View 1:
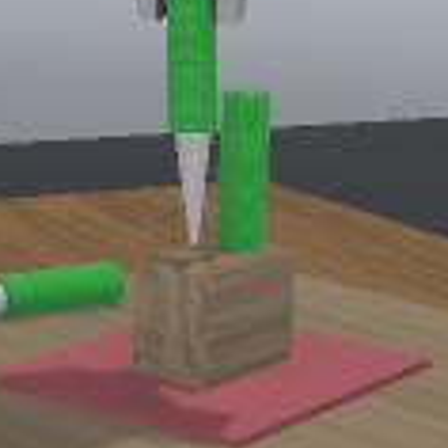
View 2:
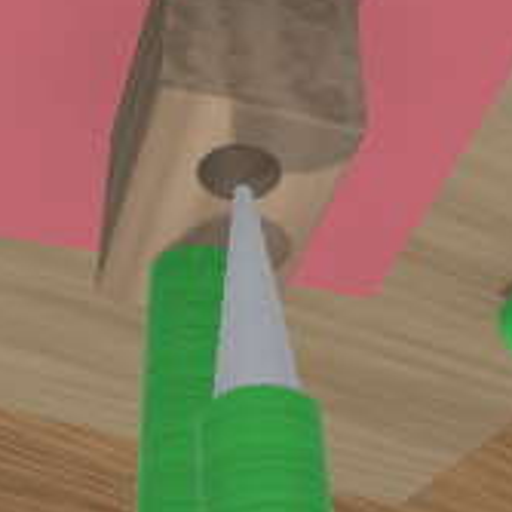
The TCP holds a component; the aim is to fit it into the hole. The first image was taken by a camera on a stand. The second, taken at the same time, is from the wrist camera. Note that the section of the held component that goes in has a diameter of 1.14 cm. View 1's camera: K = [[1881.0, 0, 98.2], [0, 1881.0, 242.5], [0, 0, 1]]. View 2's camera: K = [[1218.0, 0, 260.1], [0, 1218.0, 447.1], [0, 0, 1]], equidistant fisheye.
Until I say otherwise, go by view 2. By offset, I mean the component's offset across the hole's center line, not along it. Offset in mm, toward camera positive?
2.6 mm
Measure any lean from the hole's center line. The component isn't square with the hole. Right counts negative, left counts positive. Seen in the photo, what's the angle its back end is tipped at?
-3°
